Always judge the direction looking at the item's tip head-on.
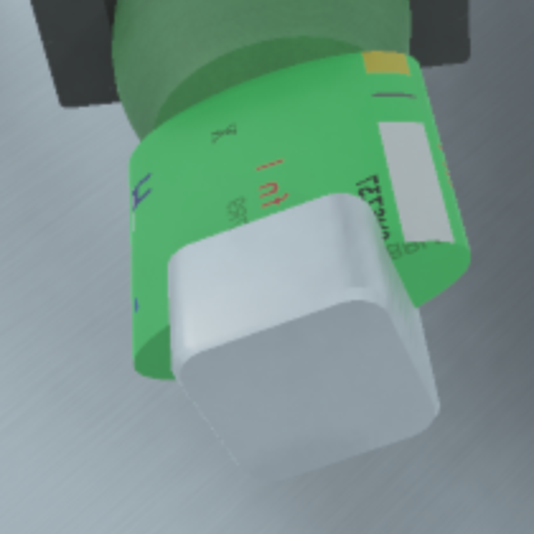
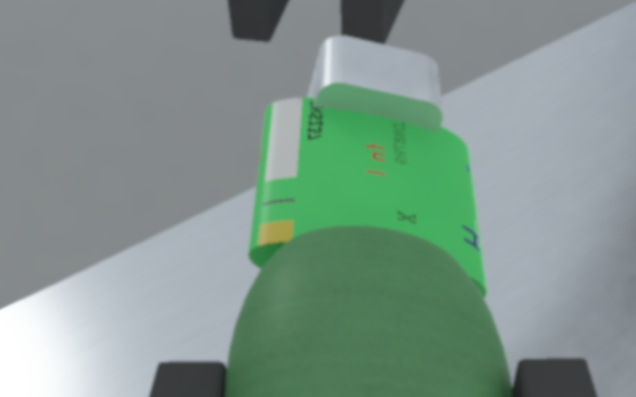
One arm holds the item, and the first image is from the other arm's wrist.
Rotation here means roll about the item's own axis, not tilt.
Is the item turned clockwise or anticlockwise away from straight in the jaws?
anticlockwise
